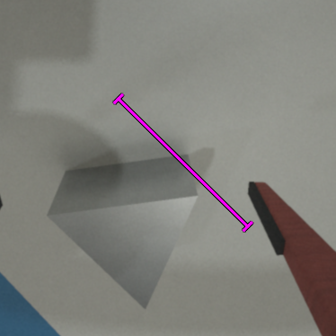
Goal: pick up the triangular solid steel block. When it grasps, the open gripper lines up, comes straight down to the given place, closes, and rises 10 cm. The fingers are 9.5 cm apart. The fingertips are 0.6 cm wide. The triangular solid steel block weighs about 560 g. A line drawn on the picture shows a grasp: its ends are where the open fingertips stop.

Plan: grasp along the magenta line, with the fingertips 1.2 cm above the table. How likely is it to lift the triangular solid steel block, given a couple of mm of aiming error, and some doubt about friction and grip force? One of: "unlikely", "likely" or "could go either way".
unlikely
